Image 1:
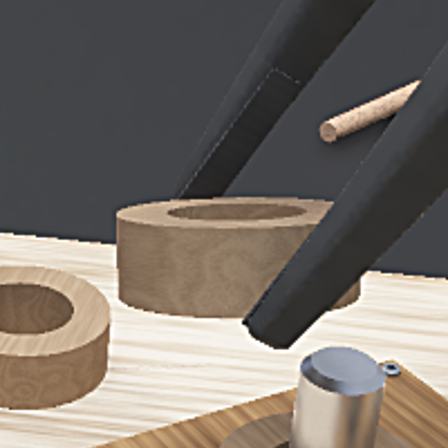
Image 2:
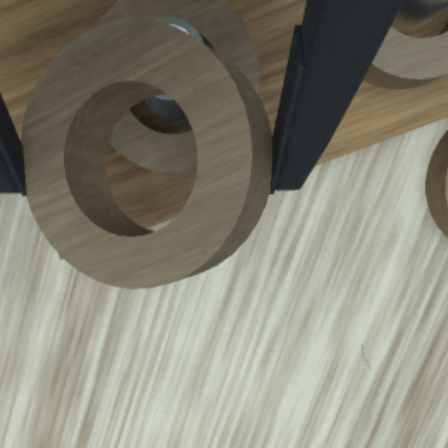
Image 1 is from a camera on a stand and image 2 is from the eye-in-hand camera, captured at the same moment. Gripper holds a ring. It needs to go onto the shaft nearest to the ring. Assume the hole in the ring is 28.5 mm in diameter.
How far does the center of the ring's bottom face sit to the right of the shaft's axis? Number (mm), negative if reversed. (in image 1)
-23.7
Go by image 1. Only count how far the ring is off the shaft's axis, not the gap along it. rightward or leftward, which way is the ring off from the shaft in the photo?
leftward
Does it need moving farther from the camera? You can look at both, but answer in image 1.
Yes.
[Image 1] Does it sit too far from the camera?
No.
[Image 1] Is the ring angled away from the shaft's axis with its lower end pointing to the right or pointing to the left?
right
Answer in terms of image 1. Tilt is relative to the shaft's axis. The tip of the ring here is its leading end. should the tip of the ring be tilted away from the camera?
yes
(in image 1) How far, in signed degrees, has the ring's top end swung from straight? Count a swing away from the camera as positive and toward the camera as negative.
+19°
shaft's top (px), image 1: (344, 363)
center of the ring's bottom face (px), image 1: (237, 296)
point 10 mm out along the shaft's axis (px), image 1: (350, 323)
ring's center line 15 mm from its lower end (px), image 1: (236, 224)
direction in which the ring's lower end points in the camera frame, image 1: [0.04, 0.99, 0.16]
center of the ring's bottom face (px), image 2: (163, 165)
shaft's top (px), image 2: (168, 57)
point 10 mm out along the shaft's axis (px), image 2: (167, 47)
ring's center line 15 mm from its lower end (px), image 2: (134, 162)
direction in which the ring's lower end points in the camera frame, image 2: [0.36, -0.25, 0.90]
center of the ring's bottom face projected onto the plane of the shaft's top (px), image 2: (166, 169)
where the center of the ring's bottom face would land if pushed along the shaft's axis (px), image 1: (229, 368)
